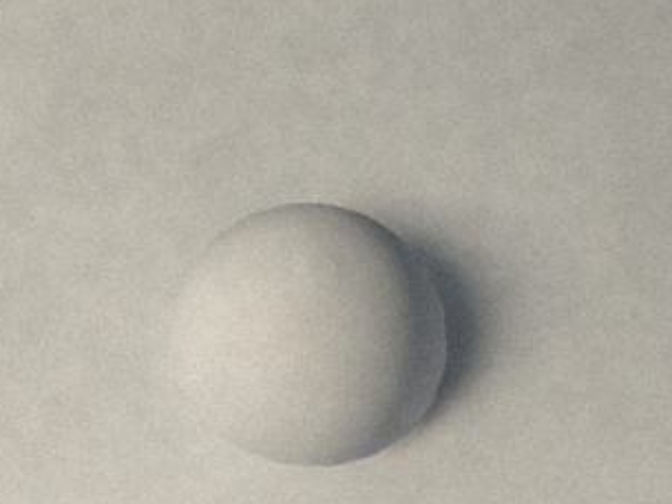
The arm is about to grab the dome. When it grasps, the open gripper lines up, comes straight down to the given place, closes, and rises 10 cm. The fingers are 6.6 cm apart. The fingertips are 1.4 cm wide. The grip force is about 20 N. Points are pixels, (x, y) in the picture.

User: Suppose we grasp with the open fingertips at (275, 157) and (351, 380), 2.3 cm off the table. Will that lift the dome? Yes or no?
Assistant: No
